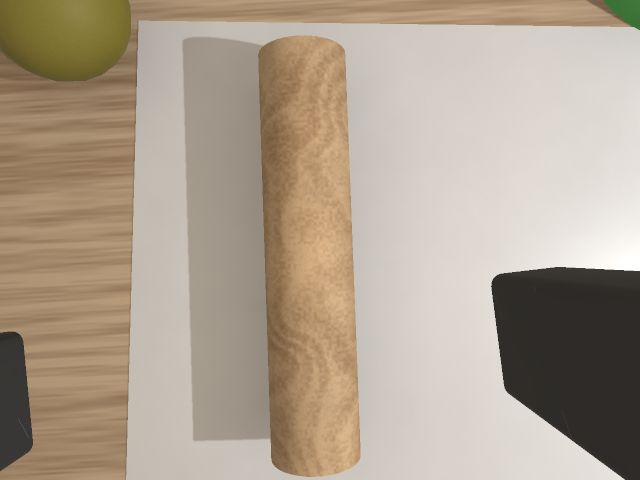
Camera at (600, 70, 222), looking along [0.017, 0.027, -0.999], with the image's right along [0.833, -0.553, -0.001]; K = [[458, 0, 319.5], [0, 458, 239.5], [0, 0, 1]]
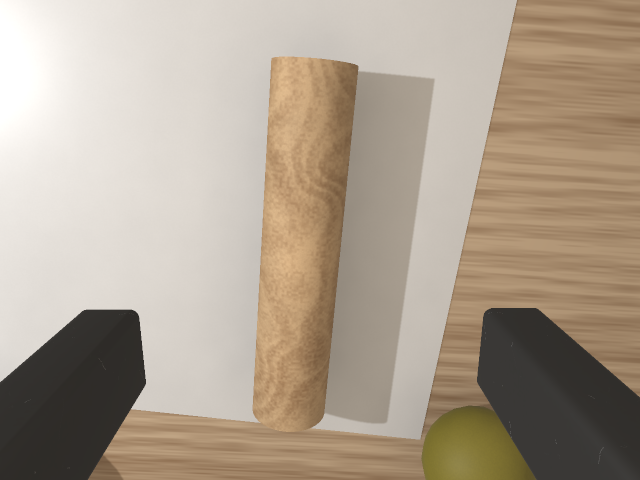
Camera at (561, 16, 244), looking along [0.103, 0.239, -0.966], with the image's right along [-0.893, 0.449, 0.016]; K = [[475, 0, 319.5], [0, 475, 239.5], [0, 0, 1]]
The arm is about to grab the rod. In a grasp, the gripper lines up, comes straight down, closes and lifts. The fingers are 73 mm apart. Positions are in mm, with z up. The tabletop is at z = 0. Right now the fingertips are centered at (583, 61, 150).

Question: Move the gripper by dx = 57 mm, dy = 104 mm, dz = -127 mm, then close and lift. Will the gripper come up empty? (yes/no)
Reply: yes
